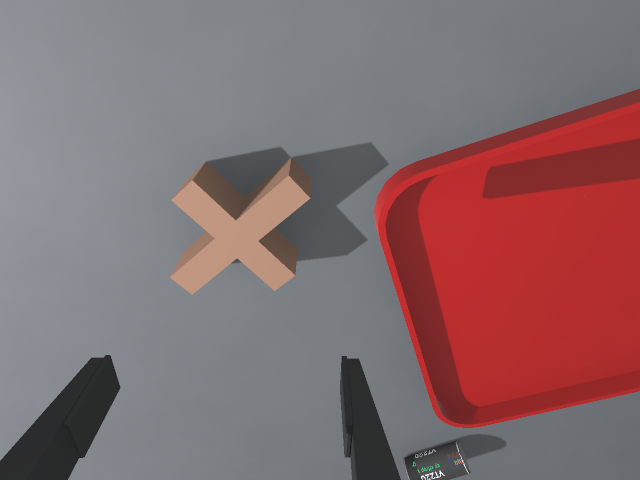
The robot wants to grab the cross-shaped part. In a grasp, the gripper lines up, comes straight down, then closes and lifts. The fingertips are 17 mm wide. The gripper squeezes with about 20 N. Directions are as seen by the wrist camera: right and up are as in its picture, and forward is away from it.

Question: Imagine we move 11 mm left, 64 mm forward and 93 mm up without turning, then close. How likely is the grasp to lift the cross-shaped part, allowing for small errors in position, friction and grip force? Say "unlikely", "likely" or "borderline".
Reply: unlikely

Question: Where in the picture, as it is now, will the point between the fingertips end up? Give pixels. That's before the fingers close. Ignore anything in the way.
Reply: [234, 157]
